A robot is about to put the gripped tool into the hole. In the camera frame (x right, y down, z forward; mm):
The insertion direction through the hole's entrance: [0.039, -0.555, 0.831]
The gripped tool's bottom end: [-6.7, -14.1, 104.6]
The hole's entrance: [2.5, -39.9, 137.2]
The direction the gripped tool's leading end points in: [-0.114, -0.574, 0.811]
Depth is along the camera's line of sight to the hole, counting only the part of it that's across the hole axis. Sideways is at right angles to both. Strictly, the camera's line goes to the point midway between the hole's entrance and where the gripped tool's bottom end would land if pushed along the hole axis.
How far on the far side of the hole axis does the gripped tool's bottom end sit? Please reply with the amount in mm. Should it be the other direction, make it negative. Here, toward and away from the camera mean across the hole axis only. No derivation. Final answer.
4
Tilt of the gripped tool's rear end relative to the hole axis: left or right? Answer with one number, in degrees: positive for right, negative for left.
9
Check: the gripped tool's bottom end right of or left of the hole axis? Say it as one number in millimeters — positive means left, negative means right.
7
